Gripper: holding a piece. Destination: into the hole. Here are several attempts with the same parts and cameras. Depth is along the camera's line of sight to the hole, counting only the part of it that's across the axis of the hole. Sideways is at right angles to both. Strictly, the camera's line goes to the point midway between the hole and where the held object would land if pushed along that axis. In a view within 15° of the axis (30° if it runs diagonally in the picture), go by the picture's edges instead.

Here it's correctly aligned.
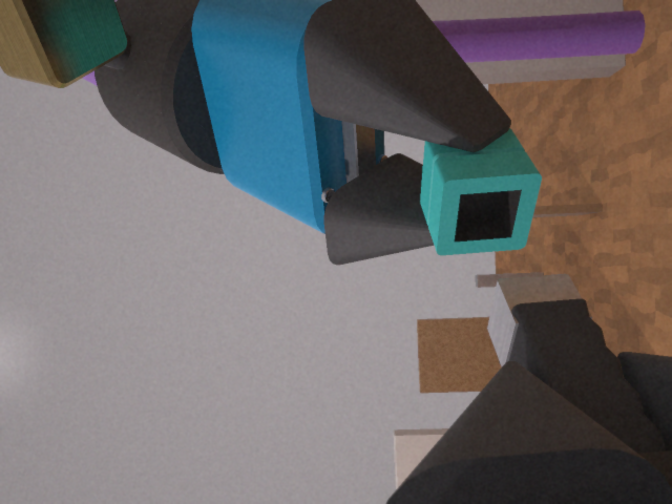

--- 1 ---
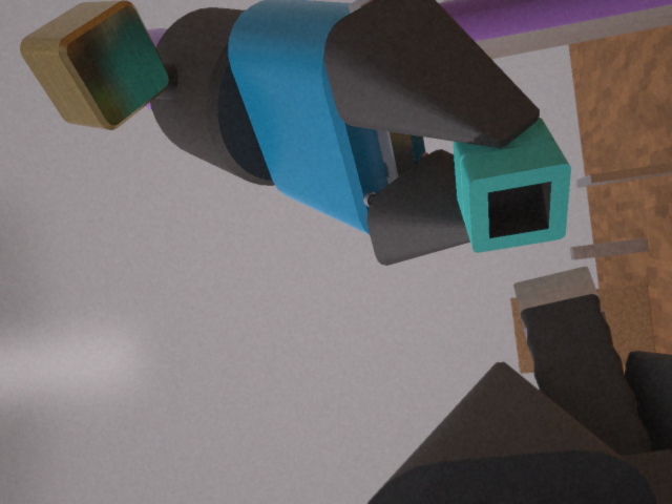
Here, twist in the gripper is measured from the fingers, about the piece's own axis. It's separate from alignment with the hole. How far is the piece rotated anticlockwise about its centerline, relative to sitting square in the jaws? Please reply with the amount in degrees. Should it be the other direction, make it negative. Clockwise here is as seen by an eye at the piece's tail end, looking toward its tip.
22
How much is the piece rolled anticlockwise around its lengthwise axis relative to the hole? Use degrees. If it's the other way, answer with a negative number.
13
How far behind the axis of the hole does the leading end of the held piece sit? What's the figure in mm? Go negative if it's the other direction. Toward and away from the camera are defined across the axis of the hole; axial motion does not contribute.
0.1
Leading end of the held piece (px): (555, 296)
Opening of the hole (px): (519, 211)
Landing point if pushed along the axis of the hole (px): (519, 211)

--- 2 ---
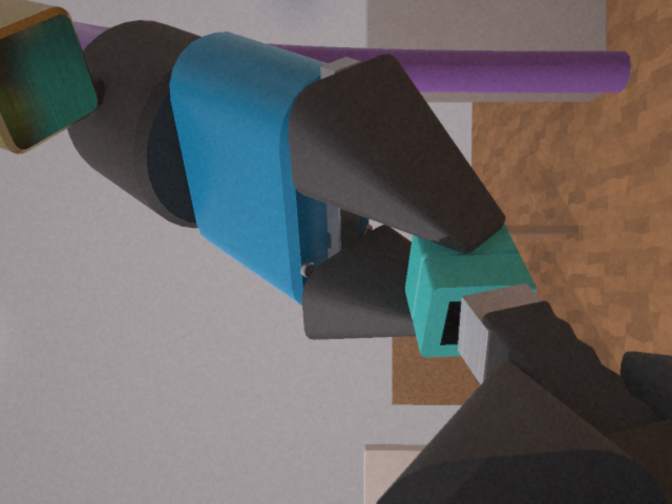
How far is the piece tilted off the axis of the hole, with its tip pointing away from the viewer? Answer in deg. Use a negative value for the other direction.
5
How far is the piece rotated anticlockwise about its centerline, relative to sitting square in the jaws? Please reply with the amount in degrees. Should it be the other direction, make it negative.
0
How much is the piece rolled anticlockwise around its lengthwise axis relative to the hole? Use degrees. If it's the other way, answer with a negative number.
3
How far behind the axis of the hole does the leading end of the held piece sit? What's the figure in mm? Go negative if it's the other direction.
-8.1
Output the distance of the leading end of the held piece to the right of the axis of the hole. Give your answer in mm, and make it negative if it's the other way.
3.4
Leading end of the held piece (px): (489, 315)
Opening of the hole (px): (476, 322)
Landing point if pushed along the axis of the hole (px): (482, 296)

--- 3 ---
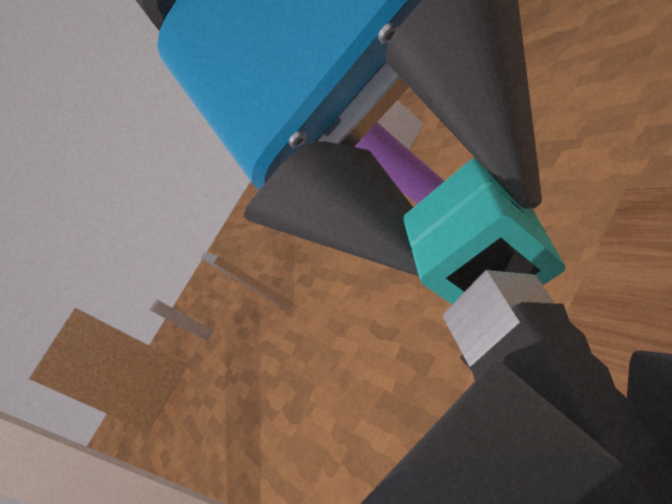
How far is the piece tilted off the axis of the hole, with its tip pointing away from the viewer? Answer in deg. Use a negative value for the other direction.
-16
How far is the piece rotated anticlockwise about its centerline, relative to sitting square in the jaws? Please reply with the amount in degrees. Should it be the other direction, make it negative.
-31
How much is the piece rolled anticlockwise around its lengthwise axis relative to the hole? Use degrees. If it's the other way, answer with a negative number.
16
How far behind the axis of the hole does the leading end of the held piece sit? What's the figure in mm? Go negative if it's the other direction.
-4.3
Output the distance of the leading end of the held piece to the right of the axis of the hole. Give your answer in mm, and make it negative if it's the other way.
-2.5
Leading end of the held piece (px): (487, 294)
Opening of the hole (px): (493, 274)
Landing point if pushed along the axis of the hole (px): (476, 265)

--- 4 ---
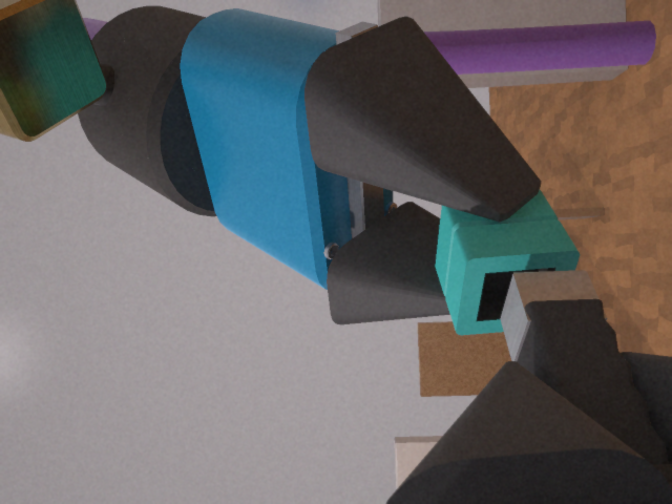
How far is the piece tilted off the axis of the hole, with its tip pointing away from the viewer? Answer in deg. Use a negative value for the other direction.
-3
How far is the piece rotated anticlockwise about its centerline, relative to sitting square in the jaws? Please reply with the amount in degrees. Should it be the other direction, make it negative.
0
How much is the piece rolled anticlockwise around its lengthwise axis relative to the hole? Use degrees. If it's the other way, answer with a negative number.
0
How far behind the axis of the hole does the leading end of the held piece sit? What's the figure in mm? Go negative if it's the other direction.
-1.5
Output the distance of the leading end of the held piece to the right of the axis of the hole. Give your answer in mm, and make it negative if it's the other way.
5.0
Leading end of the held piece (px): (540, 293)
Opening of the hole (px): (514, 295)
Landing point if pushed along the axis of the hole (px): (535, 282)

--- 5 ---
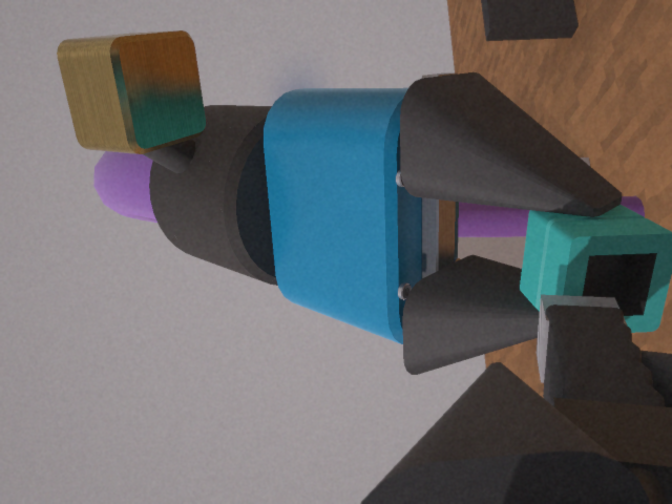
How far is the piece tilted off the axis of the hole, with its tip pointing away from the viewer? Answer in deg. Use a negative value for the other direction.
13
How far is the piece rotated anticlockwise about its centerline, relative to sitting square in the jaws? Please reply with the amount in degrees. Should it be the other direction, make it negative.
0
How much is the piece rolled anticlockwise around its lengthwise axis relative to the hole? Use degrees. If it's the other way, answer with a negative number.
3
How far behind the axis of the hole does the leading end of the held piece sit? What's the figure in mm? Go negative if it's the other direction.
-2.1
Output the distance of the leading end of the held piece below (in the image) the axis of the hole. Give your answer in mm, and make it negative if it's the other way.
12.2
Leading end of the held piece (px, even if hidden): (573, 324)
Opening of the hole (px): (617, 286)
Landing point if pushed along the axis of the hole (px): (568, 319)

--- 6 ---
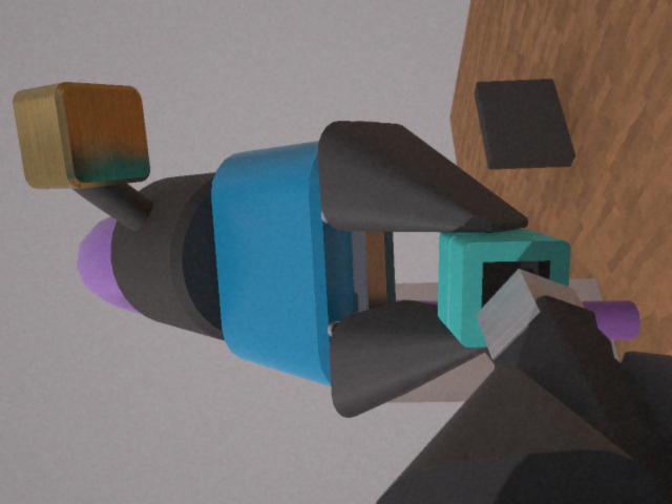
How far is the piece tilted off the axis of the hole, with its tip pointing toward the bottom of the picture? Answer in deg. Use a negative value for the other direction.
-31
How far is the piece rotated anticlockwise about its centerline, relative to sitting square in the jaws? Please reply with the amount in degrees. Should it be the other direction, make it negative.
-29
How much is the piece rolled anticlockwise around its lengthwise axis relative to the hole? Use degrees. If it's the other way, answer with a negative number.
-25
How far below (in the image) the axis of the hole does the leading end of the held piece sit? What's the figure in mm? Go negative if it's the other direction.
0.0
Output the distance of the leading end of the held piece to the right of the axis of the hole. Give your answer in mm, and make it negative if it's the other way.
-0.1
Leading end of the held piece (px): (523, 300)
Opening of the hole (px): (515, 294)
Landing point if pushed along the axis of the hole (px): (514, 294)
